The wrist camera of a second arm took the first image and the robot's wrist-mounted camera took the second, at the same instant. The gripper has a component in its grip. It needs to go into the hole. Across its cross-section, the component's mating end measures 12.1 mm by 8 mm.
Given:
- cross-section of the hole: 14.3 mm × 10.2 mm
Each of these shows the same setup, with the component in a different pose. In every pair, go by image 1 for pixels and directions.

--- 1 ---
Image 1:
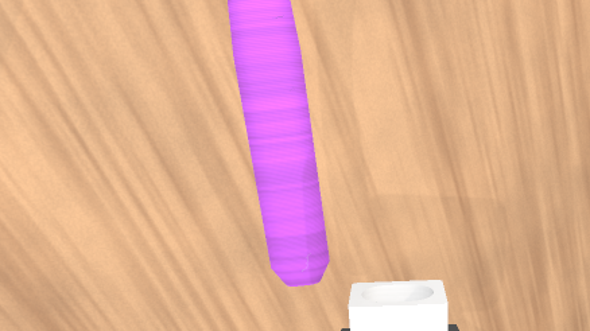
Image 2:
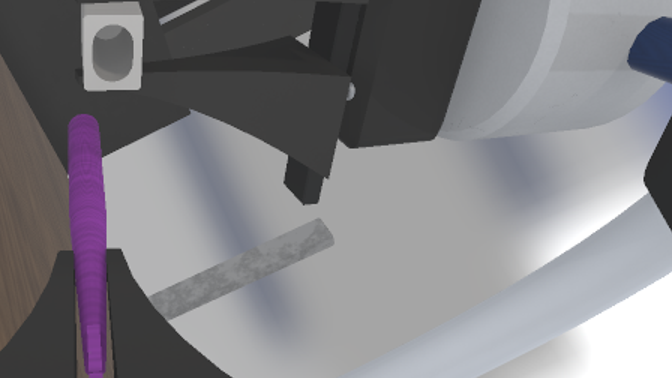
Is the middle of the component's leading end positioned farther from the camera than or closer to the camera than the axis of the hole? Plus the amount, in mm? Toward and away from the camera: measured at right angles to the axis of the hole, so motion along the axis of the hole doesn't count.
farther, 9.1 mm

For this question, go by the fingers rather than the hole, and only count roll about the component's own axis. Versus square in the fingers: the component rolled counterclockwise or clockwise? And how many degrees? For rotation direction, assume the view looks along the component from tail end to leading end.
0°

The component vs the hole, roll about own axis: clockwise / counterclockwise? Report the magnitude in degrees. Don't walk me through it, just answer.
counterclockwise, 2°

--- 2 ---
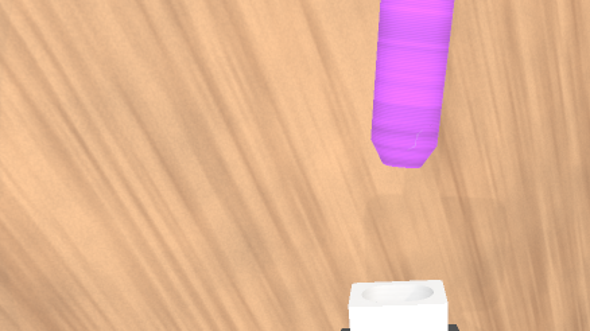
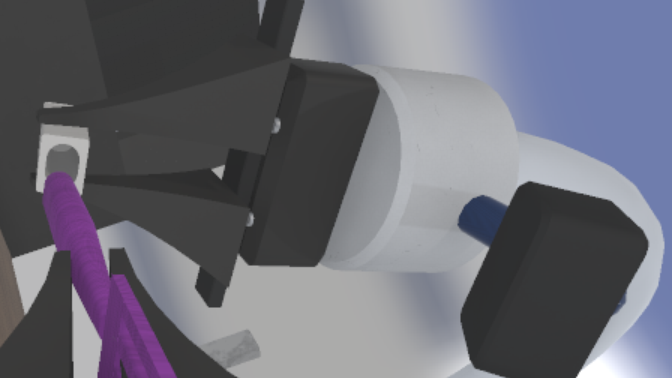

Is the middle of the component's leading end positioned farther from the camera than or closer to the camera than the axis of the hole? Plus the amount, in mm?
farther, 1.9 mm

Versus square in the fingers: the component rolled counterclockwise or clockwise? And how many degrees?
clockwise, 10°

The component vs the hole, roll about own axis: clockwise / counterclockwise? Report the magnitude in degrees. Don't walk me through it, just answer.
counterclockwise, 1°
